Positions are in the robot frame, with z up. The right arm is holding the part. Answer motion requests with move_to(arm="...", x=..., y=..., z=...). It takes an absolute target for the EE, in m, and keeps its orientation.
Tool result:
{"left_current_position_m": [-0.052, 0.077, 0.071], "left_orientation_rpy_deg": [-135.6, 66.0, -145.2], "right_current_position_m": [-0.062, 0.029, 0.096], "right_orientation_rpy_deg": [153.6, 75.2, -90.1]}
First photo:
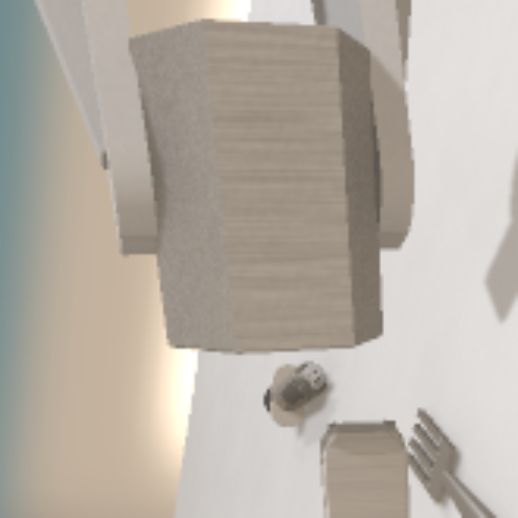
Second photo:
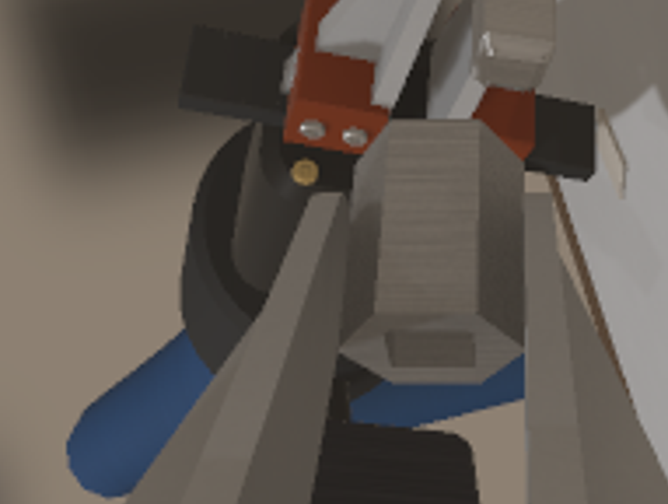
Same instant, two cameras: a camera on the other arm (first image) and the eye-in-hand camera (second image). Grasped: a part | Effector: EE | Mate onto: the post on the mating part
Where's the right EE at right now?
[-0.062, 0.029, 0.096]
